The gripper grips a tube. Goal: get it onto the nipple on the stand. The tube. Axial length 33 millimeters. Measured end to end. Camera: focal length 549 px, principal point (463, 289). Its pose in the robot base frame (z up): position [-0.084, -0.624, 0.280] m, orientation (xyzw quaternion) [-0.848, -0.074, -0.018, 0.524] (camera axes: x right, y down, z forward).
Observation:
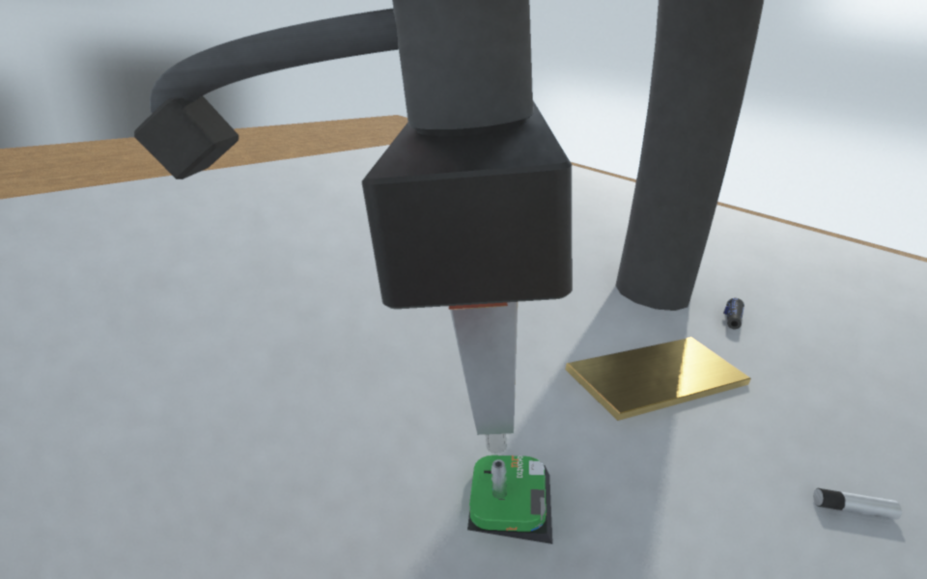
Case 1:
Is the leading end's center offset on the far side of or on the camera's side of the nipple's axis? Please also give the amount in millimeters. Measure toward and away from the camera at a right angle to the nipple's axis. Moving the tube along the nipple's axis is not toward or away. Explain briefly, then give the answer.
Leading end at (496, 446), nipple at (498, 464)
Gap along the axis ≈ 8.4 mm
Pushed straight on, it lands at (497, 459)
Its miss has a component of 5.1 px away from the camera
Scale that way ≈ 1.38 px/mm
Offset = 5.1 / 1.38 = 3.7 mm
Answer: Far side, 3.7 mm
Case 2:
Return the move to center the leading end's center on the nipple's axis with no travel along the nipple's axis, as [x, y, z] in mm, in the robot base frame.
[0.9, -3.6, 0.2]
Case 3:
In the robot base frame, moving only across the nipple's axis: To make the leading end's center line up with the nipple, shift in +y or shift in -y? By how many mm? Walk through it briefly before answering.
Move right ≈ 0.6 mm, along [0.98, 0.08, 0.16]
Move away from the camera ≈ -3.6 mm, along [-0.08, 1.00, -0.01]
y: 0.6 × 0.08 + -3.6 × 1.0 = -3.6 mm
Answer: -y, 3.6 mm
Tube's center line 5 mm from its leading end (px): (496, 439)
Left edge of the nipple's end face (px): (492, 464)
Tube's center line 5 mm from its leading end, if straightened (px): (496, 439)
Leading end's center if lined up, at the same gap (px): (498, 451)
